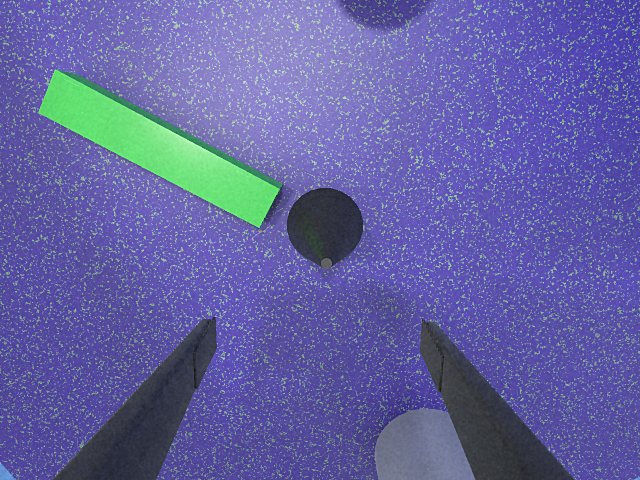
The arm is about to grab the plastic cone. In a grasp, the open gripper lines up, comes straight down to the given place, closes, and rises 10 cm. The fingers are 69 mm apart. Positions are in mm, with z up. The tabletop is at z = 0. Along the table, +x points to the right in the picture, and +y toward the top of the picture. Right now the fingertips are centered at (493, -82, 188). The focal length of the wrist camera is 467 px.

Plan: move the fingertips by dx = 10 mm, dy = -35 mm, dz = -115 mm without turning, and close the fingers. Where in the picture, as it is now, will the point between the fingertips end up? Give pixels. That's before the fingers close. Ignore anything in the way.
(336, 306)

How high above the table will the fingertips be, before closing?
73 mm

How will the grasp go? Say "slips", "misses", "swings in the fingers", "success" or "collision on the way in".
misses

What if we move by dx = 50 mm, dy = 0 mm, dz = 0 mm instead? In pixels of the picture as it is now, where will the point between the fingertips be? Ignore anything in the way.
(465, 334)

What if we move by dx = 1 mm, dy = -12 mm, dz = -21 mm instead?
(322, 340)

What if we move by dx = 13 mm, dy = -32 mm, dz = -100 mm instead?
(343, 311)

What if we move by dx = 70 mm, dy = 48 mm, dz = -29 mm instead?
(506, 181)

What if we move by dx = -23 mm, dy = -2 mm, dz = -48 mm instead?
(267, 291)

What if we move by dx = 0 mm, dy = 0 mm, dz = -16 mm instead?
(318, 315)

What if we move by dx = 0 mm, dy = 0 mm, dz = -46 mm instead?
(319, 288)
